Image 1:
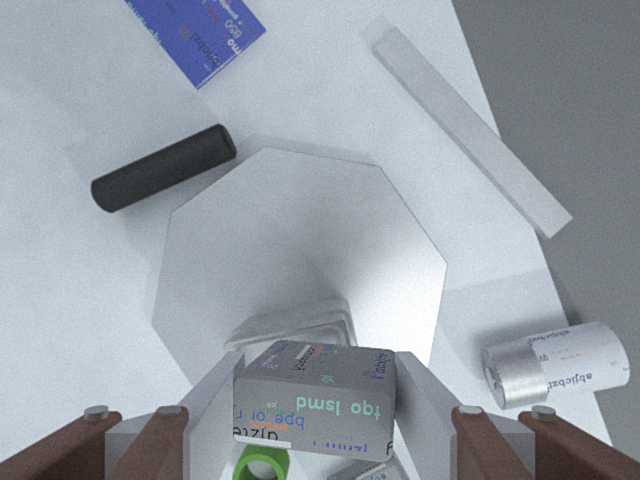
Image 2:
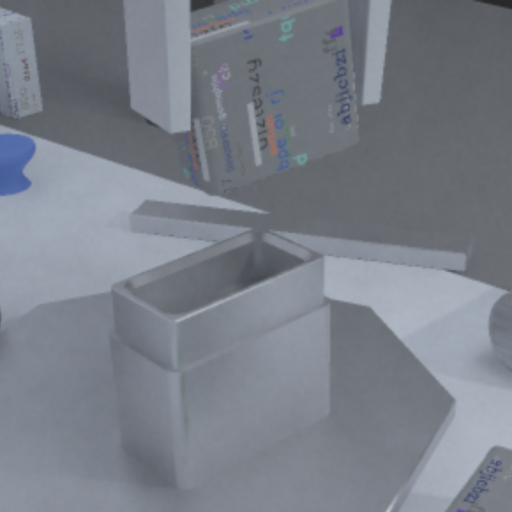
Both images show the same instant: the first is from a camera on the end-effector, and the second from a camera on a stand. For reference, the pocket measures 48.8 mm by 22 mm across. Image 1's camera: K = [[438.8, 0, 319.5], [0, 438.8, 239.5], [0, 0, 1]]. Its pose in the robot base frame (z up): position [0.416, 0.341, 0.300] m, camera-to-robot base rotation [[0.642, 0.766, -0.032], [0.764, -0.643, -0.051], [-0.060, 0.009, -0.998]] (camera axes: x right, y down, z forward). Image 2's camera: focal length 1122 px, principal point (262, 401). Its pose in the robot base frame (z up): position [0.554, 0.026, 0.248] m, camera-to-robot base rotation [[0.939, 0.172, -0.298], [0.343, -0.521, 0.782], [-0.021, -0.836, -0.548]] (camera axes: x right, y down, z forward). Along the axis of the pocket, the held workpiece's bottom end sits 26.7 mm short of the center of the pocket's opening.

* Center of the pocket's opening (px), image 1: (289, 362)
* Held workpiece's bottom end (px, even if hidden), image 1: (333, 370)
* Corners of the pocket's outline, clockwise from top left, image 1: (231, 349), (338, 327), (348, 376), (241, 397)
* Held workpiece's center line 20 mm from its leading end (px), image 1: (323, 389)
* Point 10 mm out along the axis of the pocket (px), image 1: (286, 369)
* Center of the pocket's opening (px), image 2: (219, 270)
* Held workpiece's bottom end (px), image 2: (270, 158)
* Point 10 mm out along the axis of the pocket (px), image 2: (218, 237)
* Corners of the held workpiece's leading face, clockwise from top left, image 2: (182, 173), (324, 122), (359, 144), (212, 198)
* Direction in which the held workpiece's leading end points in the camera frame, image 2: [0.13, 0.78, 0.61]
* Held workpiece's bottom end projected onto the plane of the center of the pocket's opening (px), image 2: (272, 246)
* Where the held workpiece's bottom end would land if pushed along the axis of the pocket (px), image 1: (335, 352)
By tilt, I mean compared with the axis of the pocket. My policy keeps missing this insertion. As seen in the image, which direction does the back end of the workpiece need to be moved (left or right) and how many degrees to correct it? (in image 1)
Right, 7 degrees
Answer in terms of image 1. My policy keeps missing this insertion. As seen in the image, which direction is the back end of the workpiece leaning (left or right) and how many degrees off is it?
Left, 7 degrees
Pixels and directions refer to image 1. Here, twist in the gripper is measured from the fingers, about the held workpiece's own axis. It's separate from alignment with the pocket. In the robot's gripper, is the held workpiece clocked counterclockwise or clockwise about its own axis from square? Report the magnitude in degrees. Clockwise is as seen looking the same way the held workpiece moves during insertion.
2 deg clockwise
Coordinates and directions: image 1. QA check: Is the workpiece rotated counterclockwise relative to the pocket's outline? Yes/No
No
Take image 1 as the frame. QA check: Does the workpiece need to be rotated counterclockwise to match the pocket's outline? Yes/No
Yes
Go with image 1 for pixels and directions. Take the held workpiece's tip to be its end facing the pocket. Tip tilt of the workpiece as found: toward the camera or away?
As found, the tip is tilted 3° toward the camera.
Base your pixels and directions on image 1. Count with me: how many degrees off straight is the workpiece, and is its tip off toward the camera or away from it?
3 degrees, toward the camera.
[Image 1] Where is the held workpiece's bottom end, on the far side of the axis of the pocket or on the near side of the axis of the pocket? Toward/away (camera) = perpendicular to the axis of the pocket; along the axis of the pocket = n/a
Near side
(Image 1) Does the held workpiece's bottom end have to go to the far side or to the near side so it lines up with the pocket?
Far side
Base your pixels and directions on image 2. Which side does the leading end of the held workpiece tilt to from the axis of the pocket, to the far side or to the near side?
Far side
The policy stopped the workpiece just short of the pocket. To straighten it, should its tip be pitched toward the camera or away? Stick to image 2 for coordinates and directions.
Its tip should be pitched toward the camera.
